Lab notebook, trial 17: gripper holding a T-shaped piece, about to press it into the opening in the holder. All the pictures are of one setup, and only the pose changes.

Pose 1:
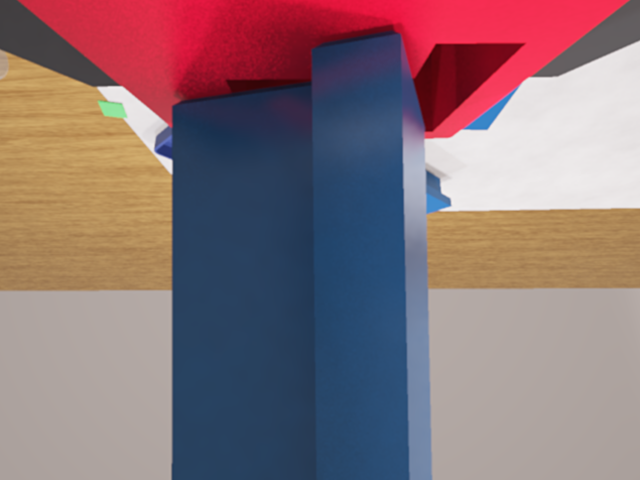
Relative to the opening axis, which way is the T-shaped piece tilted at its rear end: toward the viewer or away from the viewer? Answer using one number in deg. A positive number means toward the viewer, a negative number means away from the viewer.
0

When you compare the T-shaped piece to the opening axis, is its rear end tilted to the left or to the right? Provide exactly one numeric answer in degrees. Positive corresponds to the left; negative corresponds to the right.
0

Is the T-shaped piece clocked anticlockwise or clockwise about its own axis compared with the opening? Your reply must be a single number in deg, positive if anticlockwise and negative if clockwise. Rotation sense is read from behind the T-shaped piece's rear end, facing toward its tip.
19

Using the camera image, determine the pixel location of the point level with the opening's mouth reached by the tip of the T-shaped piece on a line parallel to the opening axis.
x=300, y=100

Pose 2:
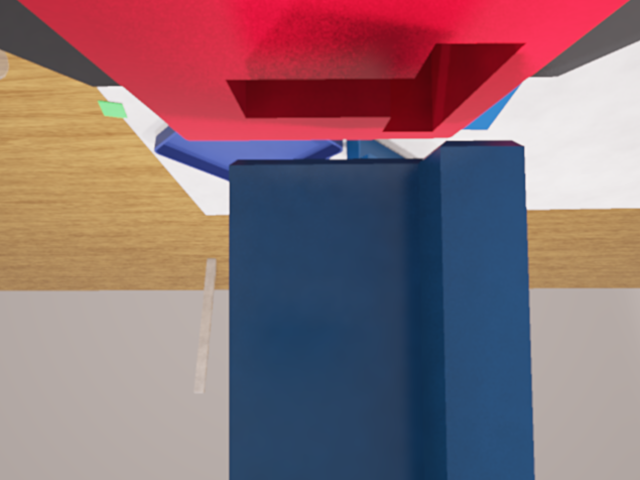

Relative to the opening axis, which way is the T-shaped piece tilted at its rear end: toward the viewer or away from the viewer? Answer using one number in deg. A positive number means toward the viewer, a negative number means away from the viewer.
0

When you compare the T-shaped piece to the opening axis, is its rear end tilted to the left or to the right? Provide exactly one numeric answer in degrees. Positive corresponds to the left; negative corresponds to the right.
0

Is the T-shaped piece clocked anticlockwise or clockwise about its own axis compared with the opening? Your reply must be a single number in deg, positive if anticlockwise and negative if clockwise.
0

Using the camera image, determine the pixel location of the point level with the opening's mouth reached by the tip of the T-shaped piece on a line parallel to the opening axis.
x=351, y=100

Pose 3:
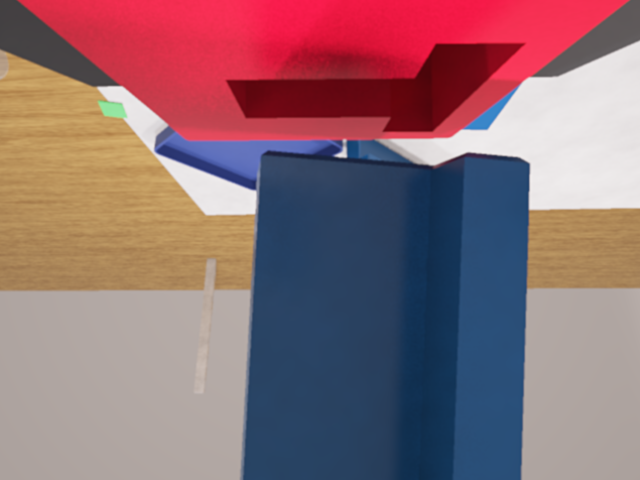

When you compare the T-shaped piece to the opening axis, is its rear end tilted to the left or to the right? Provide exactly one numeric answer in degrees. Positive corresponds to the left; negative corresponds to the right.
3

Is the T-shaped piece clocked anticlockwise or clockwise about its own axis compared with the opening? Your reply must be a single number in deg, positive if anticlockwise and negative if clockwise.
-10

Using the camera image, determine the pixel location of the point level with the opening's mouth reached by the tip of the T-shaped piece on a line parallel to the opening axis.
x=363, y=111

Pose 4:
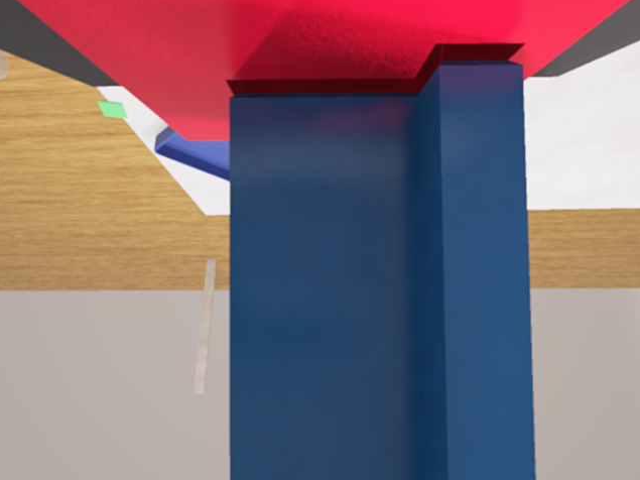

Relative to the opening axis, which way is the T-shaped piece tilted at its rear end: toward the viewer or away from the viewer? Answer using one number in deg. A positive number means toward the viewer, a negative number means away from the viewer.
0

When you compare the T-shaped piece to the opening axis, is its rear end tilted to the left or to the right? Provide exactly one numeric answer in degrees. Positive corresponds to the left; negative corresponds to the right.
0

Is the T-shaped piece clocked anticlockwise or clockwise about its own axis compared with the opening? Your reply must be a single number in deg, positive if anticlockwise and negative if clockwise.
0

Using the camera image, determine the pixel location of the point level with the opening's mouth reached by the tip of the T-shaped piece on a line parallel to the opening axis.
x=352, y=100
